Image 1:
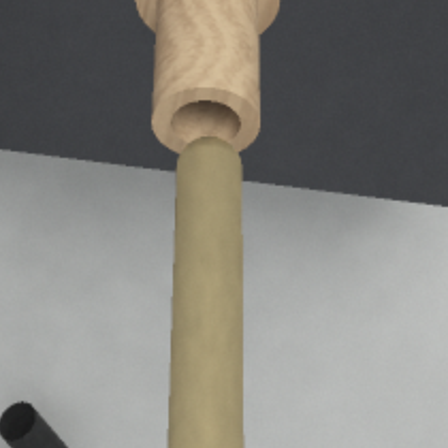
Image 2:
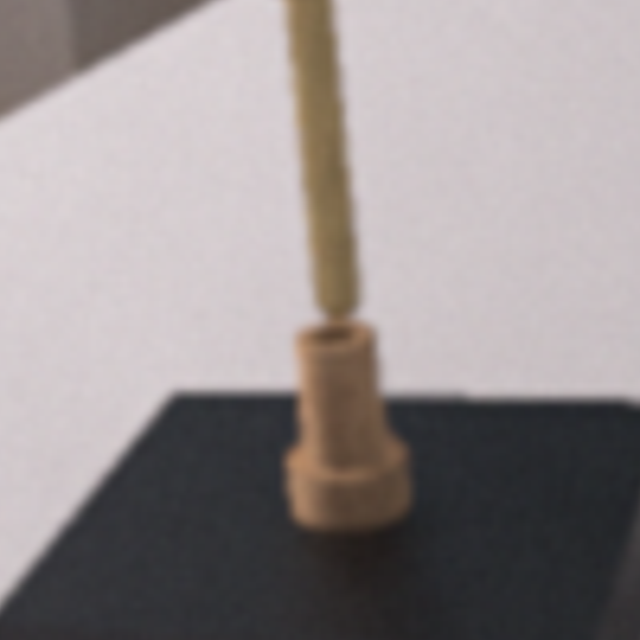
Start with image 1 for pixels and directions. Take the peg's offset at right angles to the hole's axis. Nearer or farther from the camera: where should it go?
nearer
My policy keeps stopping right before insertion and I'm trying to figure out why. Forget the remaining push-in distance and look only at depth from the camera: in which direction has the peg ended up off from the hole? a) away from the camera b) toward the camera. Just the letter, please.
a
